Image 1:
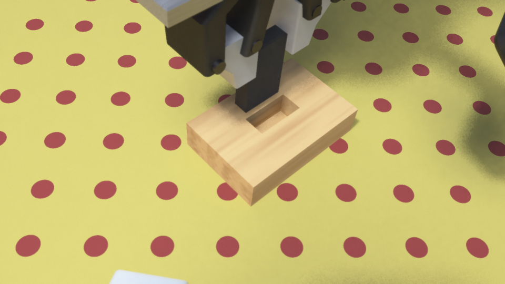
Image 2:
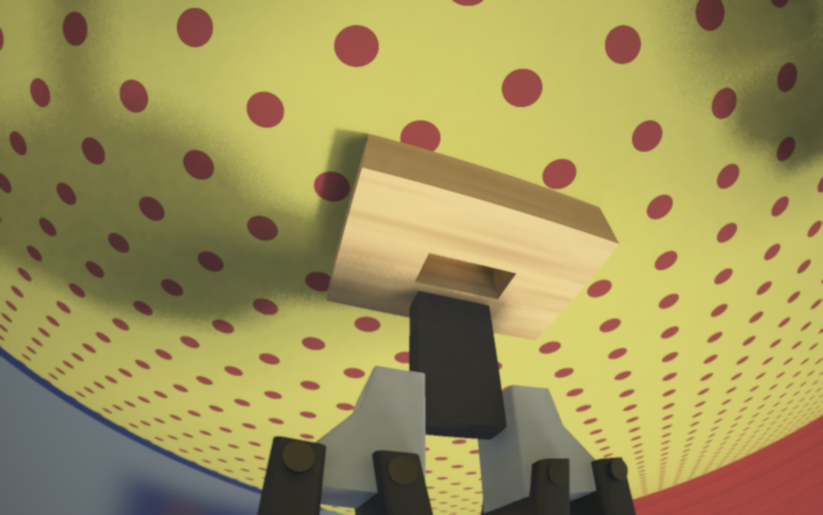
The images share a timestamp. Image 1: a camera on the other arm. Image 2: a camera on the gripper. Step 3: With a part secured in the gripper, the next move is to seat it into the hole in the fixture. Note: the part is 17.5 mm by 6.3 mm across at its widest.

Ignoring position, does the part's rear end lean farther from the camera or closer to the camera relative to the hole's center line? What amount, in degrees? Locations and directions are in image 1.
0 degrees
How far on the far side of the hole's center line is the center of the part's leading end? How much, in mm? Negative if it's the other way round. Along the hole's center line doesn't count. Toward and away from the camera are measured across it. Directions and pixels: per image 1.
6.3
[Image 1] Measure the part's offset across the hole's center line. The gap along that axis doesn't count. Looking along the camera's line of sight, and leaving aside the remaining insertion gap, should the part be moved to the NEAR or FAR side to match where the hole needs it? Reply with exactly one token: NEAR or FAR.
NEAR
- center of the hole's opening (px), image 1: (273, 113)
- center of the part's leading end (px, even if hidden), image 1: (256, 98)
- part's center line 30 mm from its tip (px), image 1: (263, 41)
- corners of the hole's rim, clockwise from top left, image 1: (245, 119), (283, 94), (299, 107), (262, 133)
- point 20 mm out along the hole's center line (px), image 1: (278, 77)
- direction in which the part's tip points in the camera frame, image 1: [-0.07, 0.61, 0.79]
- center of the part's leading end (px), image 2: (449, 304)
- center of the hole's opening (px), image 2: (466, 277)
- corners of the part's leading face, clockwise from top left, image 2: (420, 290), (484, 304), (476, 316), (413, 303)
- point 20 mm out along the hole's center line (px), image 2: (475, 356)
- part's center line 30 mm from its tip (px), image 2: (458, 426)
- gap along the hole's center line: 0.1 mm
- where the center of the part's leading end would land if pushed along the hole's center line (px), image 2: (449, 303)
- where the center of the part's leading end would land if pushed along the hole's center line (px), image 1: (256, 99)
